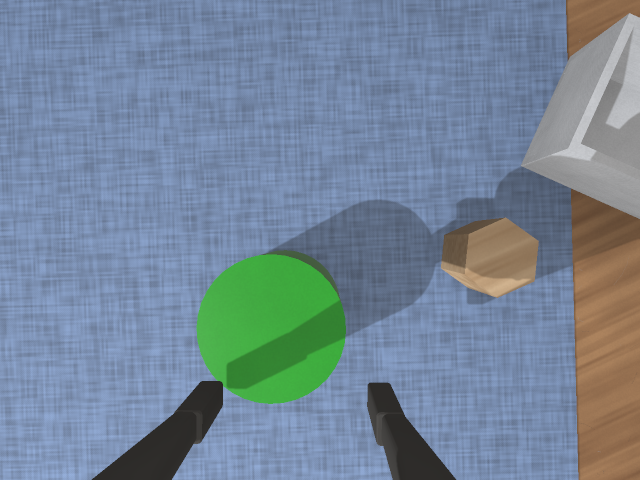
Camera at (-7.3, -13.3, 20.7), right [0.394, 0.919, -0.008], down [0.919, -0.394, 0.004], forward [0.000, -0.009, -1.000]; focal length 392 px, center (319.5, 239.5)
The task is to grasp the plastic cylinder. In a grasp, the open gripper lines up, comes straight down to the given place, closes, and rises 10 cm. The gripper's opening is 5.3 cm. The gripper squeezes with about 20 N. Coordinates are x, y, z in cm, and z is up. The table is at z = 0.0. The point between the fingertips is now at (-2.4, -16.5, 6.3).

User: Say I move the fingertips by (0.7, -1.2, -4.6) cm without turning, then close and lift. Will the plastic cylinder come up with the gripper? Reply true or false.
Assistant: false

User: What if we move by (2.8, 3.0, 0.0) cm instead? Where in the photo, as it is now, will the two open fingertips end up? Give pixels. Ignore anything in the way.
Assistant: (326, 432) and (471, 434)

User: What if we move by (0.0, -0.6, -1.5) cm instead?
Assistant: (218, 385) and (349, 386)

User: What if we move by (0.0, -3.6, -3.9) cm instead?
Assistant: (174, 391) and (287, 392)

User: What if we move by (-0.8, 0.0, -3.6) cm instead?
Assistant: (236, 347) and (351, 348)

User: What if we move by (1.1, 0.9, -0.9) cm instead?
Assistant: (261, 401) and (397, 402)

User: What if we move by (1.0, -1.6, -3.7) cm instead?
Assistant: (221, 396) and (335, 397)

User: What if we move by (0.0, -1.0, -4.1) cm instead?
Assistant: (225, 368) and (337, 369)
